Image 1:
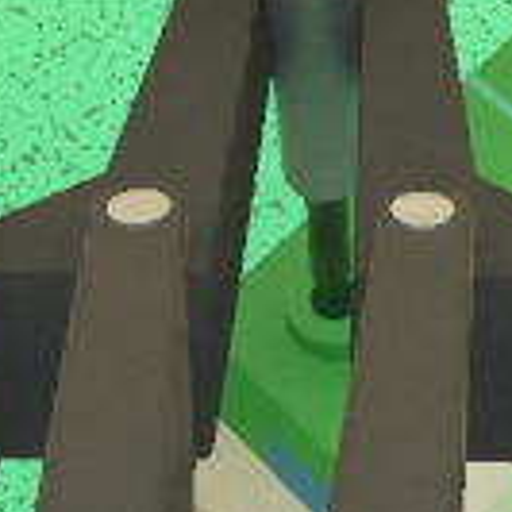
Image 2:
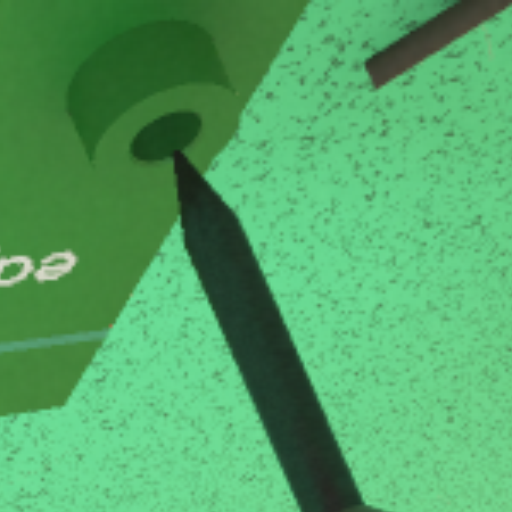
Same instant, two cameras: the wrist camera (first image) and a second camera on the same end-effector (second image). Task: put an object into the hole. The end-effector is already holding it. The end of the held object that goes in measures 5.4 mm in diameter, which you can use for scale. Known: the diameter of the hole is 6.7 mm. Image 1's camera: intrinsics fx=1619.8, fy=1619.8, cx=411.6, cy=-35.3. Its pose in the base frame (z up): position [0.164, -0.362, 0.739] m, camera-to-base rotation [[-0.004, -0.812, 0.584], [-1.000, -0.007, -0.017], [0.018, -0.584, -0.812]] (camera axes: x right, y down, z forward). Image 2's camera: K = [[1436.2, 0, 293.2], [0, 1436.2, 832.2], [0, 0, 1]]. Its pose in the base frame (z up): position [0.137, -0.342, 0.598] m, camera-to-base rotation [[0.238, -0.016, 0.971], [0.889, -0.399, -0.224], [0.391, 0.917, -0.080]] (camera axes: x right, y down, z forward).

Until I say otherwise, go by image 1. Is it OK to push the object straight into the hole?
Yes. It's lined up and straight, so slide it straight in.
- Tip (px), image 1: (331, 295)
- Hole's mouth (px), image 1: (334, 296)
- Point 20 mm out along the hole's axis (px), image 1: (331, 232)
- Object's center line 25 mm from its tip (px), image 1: (327, 213)
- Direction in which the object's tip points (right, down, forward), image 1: [-0.02, 0.58, 0.82]
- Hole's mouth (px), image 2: (167, 139)
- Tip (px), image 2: (176, 152)
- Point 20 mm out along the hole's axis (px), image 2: (255, 341)
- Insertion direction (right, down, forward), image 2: [-0.39, -0.92, 0.08]
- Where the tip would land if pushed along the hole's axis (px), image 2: (169, 135)
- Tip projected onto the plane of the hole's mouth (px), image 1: (332, 300)
